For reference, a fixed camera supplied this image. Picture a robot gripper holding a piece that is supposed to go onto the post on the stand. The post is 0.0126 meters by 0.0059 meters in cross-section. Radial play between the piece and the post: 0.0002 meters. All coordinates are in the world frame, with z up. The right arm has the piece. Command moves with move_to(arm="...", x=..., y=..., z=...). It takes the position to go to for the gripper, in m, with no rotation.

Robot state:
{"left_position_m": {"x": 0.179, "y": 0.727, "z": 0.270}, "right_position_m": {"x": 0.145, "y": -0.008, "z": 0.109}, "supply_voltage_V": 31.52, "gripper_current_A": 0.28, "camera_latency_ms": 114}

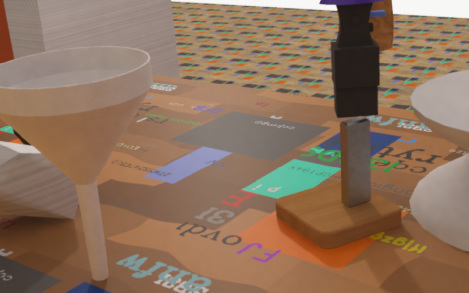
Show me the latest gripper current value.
0.28 A
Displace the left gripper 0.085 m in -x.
move_to(arm="left", x=0.094, y=0.727, z=0.270)
